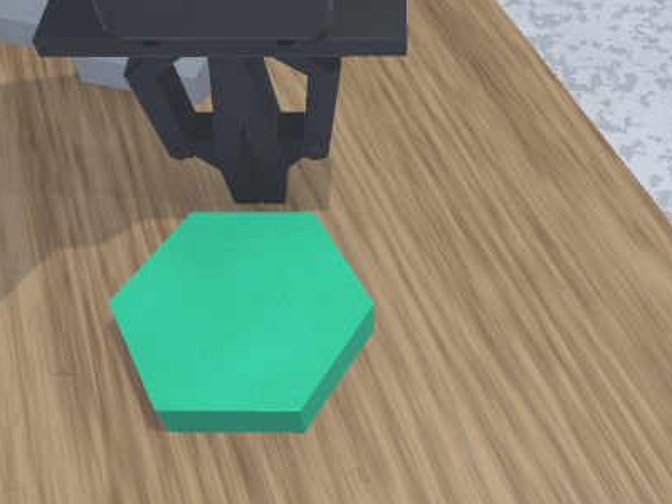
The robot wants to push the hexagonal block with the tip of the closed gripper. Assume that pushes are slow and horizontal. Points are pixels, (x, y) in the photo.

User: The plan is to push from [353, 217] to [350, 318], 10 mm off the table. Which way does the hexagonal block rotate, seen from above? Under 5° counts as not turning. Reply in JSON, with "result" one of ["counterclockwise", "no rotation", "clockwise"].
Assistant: {"result": "clockwise"}
